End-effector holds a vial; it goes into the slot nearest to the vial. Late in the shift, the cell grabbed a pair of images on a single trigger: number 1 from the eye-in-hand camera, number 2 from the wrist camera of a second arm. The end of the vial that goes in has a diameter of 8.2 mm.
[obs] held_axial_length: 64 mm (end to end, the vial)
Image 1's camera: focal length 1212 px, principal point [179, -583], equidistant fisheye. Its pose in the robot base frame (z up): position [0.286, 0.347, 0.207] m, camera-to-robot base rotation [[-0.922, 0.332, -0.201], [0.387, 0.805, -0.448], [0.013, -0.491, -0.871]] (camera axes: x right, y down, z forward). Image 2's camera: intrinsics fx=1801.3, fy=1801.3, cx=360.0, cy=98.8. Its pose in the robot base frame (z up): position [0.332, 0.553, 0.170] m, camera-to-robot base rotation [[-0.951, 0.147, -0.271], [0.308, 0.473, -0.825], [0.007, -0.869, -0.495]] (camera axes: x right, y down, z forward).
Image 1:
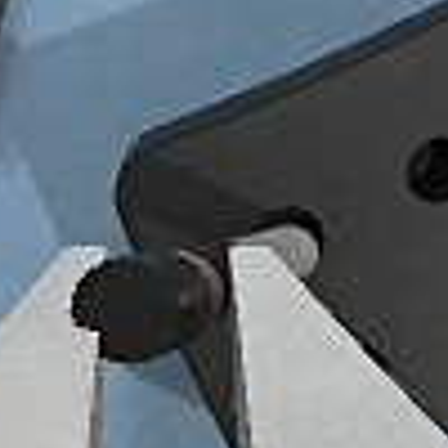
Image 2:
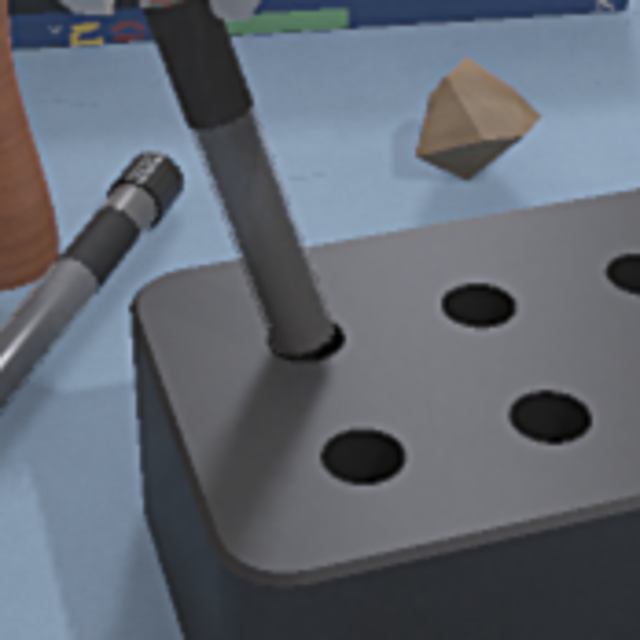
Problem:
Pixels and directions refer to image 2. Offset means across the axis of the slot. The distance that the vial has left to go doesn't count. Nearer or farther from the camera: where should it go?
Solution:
farther

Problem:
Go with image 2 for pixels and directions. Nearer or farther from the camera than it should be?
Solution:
nearer

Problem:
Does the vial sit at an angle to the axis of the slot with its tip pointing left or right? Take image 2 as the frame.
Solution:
Right

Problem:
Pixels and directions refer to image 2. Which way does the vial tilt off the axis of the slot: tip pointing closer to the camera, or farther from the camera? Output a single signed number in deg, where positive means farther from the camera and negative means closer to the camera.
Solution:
-7

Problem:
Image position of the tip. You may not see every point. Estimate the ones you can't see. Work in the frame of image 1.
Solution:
[289, 253]

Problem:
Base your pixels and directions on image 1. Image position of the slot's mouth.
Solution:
[288, 240]

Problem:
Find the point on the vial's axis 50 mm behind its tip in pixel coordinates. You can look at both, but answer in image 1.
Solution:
[174, 295]

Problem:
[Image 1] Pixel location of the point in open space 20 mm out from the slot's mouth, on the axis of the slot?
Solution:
[304, 265]

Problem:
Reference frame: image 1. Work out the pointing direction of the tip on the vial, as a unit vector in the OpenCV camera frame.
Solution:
[0.30, 0.54, 0.78]

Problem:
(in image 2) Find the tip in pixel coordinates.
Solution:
[304, 337]

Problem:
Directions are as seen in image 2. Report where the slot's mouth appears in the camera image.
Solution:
[306, 338]

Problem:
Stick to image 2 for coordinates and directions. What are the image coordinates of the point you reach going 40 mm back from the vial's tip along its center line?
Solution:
[195, 48]

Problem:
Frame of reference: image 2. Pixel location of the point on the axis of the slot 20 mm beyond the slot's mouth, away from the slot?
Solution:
[304, 202]

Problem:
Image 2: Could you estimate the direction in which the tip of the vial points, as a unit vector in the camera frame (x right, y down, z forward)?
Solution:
[0.30, 0.88, 0.37]

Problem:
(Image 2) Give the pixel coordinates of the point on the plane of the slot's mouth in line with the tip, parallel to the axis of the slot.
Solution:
[304, 346]

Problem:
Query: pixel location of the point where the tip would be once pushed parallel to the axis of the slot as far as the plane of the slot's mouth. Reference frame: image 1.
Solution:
[288, 251]

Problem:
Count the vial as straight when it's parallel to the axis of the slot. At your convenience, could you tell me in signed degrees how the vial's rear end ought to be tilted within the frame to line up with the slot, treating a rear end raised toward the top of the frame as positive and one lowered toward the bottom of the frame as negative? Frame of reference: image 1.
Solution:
-5°
